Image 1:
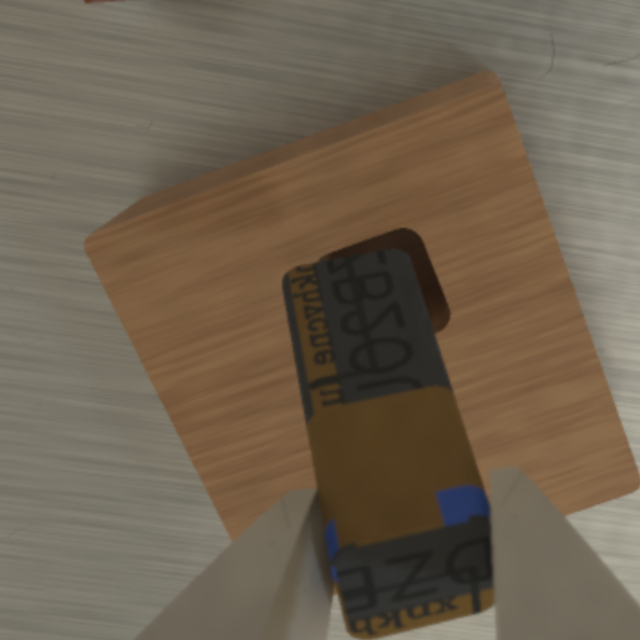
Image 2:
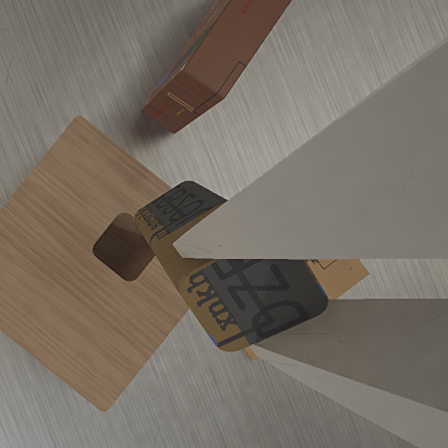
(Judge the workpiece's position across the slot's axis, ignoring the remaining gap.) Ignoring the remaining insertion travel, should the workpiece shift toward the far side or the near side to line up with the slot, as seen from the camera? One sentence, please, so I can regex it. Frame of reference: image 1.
It should shift toward the far side.
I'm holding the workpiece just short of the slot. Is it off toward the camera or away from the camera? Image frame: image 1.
It's off toward the camera.
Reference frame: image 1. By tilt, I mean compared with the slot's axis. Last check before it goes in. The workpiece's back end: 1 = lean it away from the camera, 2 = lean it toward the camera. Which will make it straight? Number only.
2
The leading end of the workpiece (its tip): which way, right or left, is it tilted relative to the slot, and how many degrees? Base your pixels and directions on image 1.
Left, 18.7°
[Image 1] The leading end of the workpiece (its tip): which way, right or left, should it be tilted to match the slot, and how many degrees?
Right, 18.7°
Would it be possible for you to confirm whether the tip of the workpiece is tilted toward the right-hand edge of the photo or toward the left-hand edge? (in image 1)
It is tilted toward the left-hand edge.
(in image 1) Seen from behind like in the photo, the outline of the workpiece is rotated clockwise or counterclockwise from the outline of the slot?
clockwise
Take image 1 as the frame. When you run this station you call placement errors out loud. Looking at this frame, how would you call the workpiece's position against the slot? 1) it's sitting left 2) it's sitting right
1
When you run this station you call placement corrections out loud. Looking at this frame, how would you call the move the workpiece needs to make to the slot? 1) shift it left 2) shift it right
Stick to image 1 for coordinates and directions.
2
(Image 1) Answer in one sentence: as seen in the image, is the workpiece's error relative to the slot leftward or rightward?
Its error is leftward.
